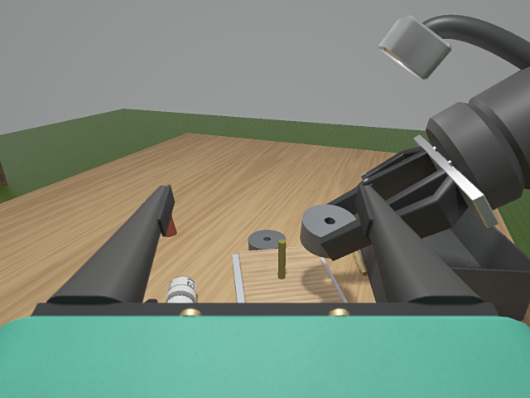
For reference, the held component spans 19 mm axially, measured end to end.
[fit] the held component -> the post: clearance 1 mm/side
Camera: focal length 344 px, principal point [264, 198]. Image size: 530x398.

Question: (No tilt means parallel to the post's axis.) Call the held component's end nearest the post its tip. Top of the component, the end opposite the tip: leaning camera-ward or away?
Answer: Camera-ward

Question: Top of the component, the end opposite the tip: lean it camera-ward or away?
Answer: Away

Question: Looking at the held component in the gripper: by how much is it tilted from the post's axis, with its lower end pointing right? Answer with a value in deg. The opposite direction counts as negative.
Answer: -4

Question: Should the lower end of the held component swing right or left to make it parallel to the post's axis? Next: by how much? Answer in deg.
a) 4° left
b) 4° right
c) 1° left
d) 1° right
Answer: b

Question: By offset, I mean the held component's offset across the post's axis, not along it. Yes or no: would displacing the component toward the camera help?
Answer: No

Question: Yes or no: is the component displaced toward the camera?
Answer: Yes

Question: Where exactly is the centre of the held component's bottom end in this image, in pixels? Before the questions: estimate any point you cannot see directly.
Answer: [326, 239]

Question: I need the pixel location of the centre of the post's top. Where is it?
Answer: [282, 241]

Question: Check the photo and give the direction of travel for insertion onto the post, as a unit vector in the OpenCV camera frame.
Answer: [0.00, 0.91, 0.40]

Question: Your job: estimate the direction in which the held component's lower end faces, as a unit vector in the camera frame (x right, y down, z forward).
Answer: [-0.04, 0.81, 0.58]

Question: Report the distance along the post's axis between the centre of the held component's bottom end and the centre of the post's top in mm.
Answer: 12 mm

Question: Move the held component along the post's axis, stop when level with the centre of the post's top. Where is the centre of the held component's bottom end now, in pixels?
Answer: [325, 252]

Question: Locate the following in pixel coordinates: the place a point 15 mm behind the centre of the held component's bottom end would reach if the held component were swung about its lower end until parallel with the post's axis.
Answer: [327, 222]

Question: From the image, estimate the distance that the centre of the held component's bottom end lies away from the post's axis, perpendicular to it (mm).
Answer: 38 mm
